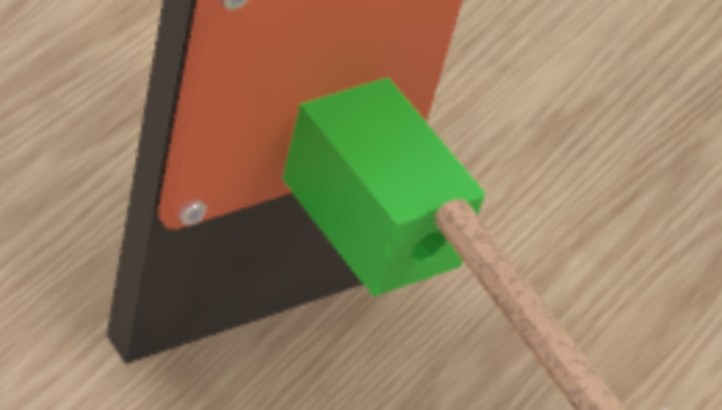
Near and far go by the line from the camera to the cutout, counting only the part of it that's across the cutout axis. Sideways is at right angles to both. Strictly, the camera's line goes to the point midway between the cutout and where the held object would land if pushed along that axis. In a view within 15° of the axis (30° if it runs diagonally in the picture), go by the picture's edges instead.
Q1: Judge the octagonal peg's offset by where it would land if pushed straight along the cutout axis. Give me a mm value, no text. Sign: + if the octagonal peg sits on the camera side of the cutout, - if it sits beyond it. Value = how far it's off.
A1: 9.8
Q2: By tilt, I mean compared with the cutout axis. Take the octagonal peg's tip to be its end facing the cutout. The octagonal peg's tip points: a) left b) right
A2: b
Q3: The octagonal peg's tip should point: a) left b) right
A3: a
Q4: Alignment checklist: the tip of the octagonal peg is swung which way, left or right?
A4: right
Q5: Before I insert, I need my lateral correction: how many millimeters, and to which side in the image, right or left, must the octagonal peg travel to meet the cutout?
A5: 7.5 mm, left
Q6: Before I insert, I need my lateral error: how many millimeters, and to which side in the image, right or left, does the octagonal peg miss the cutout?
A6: 7.5 mm, right
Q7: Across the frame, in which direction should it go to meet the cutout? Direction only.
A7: left
